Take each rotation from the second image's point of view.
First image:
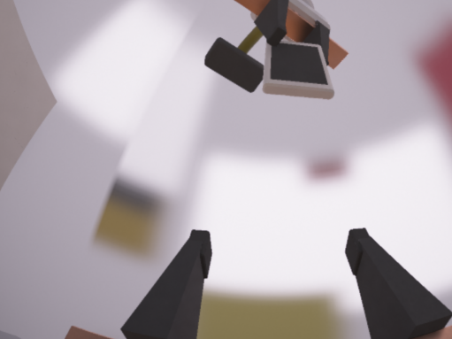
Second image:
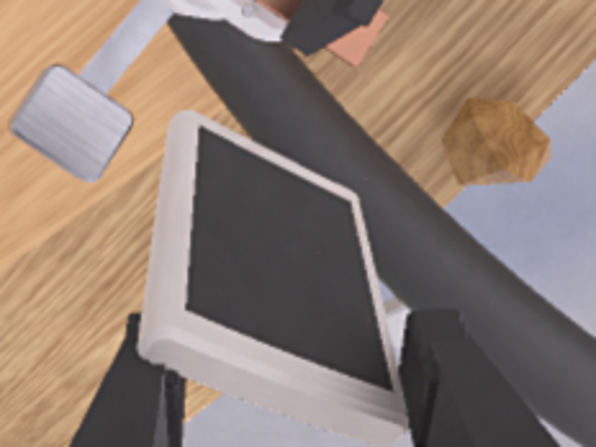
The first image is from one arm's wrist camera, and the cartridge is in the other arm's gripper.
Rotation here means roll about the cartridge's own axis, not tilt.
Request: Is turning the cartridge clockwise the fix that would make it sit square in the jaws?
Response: no
